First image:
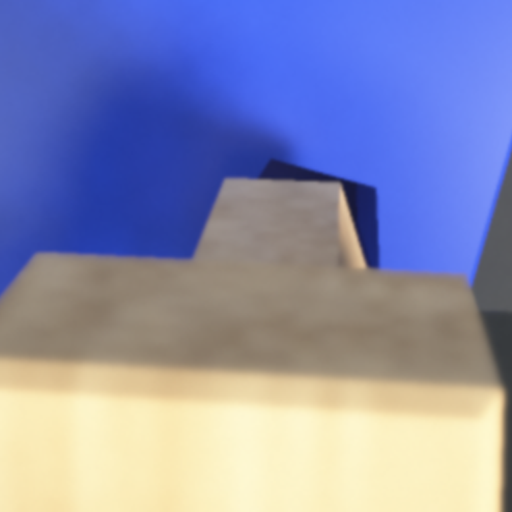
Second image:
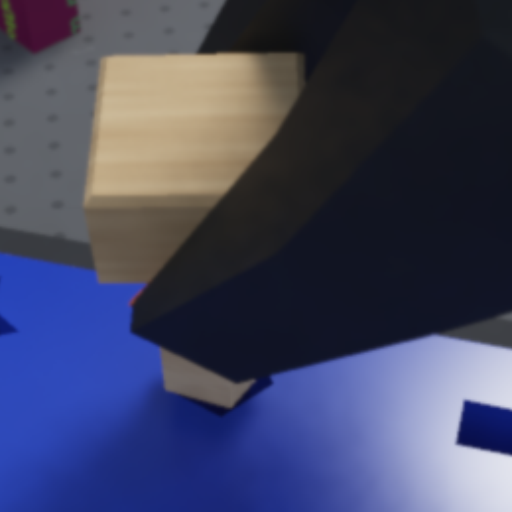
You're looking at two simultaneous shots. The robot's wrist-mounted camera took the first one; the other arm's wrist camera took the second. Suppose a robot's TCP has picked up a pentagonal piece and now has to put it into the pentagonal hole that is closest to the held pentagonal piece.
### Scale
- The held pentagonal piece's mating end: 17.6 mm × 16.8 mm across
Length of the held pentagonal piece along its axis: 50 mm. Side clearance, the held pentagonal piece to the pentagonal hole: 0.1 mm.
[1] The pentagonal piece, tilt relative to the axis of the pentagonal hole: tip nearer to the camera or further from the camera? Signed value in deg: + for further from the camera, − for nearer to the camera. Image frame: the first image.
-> 1
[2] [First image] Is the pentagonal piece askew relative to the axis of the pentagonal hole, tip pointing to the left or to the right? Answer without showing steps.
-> right
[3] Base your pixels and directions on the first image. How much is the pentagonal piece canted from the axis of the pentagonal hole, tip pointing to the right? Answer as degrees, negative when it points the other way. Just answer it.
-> 5
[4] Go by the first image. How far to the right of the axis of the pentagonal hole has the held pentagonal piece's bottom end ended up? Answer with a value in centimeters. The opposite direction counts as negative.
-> -0.23
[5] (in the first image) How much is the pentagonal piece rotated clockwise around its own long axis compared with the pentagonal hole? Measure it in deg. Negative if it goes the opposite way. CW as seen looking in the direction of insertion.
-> -15
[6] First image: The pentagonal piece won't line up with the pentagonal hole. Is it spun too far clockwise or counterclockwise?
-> It's spun 15° too far counterclockwise.
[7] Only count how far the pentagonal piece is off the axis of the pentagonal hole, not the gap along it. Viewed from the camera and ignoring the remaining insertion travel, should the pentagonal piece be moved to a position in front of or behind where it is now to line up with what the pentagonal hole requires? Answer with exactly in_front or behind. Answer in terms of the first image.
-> behind
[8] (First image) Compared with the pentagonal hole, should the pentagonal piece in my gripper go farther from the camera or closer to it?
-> It should go farther from the camera.
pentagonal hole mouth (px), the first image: (303, 244)
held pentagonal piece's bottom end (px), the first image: (281, 258)
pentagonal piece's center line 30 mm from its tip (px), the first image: (252, 424)
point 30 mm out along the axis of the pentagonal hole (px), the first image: (326, 396)
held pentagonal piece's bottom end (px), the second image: (213, 361)
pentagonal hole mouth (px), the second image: (219, 372)
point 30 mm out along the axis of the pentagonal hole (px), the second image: (214, 237)
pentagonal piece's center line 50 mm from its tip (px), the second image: (198, 123)
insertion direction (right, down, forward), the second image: [0.04, 0.61, 0.79]
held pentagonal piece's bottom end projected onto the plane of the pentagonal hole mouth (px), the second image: (214, 383)
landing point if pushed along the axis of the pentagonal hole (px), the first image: (279, 237)
